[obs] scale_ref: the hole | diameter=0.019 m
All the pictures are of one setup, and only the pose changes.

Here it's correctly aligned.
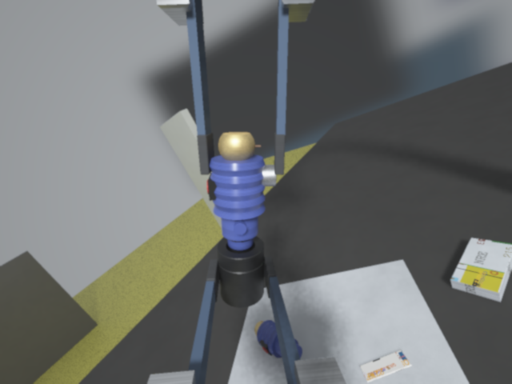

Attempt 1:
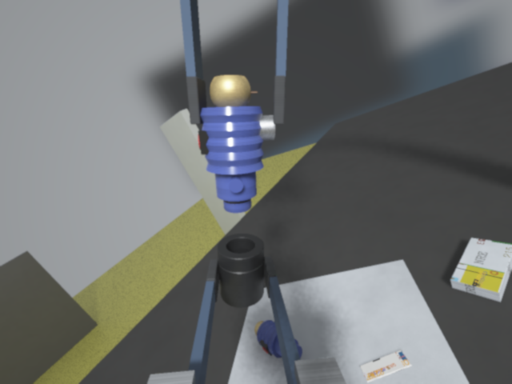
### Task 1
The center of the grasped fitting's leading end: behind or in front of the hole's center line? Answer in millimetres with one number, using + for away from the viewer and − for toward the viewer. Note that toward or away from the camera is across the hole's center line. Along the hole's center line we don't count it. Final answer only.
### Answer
-5
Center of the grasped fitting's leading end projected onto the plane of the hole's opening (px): (239, 249)
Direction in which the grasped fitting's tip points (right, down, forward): [0.03, 0.94, 0.33]
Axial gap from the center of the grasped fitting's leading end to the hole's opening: 29 mm

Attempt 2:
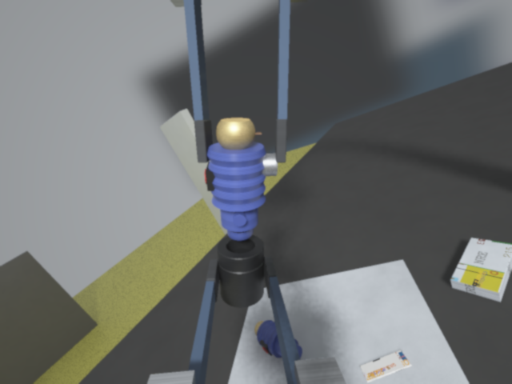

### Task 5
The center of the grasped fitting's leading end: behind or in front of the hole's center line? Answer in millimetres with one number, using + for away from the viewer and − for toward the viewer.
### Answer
0
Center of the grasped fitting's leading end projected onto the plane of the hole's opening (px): (240, 244)
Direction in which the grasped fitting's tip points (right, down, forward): [0.01, 0.91, 0.42]
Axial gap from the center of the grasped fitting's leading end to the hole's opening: 9 mm

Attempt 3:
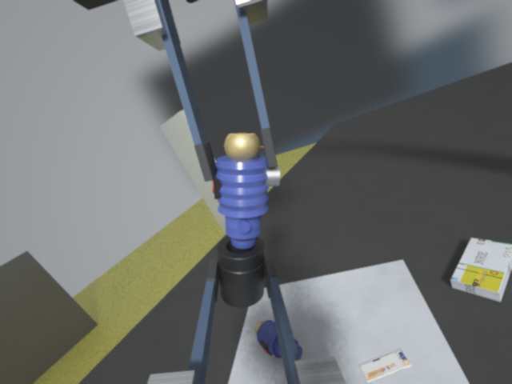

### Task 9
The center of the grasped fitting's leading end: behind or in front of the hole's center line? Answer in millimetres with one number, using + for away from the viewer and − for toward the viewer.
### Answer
2
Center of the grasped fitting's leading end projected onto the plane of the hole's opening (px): (243, 243)
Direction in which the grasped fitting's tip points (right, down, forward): [0.00, 0.95, 0.30]
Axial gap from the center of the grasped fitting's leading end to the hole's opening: 0 mm
